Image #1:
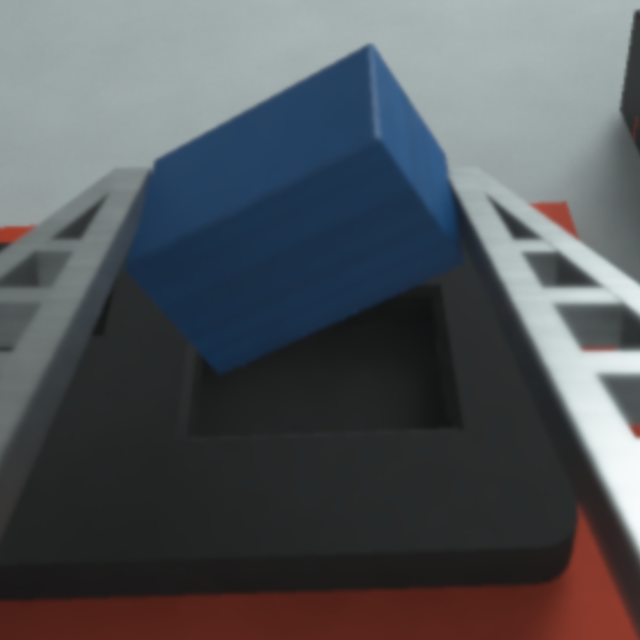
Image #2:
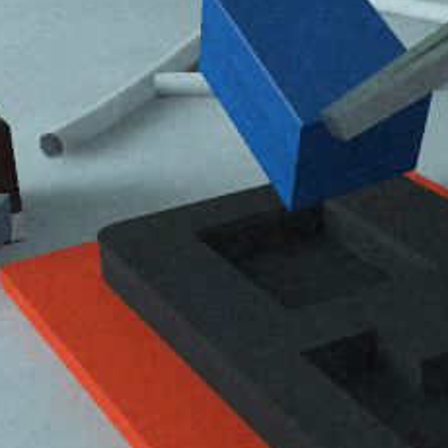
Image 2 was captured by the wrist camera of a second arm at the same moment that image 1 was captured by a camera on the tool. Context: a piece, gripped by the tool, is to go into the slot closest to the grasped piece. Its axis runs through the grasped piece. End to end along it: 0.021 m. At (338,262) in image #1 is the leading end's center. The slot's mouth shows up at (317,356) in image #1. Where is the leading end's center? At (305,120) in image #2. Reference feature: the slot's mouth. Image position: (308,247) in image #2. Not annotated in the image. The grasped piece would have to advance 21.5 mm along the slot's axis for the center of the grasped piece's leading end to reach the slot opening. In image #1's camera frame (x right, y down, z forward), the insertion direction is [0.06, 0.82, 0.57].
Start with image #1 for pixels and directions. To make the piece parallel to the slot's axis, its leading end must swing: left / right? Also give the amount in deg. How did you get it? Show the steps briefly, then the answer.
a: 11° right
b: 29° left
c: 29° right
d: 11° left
Leading end at (338,262)
20 mm back along its center line: (254,152)
If it were straight, that would be at (331,140)
The difference has a component of 78.6 px left
At about 8.18 px/mm, that's 78.6 / 8.18 = 9.6 mm
Its upper end leans asin(9.6 / 20) = 29° that way, so its leading end points right
=> b
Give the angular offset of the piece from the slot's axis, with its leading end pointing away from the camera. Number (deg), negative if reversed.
-6
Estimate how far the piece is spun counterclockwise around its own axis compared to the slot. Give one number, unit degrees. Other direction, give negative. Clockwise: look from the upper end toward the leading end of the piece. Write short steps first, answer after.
Across its leading end, its midline runs from (231,312) to (453,207)
Matched to the slot, that would run from (231,312) to (453,207)
So it's rolled about 0°
=> 0
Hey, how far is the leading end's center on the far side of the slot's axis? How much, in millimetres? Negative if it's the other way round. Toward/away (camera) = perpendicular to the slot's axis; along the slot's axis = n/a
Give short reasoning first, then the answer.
Image #1: leading end at (338,262), slot at (317,356)
Image #2: leading end at (305,120), slot at (308,247)
Let g be the gap along the axis, d the offset away from image #1's camera, and s the offset to the right in image #1
s ≈ 3.7 mm
In image #1 it looks 11.9 mm out along the axis: 0.66 g + 0.75 d - 0.01 s = 11.9
In image #2 it looks 21.5 mm out along the axis: 0.92 g - 0.18 d + 0.35 s = 21.5
Solving: g = 21.4 mm, d = -2.9 mm
=> -2.9
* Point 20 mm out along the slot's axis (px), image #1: (310,255)
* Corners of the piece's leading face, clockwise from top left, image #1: (238,260), (444,158), (463,264), (223,373)
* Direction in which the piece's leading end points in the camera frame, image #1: [0.54, 0.74, 0.41]
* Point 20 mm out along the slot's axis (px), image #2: (300,137)
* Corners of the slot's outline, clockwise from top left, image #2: (198,232), (322,199), (427,264), (292,306)
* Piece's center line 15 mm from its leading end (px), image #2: (313,56)
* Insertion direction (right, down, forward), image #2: [0.05, 0.95, 0.32]
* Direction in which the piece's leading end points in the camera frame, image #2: [-0.14, 0.69, 0.71]
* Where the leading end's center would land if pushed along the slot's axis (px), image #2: (313,236)
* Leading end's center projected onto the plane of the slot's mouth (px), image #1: (343,371)
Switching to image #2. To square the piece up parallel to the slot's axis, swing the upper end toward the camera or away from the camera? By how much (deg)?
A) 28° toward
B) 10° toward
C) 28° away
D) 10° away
C
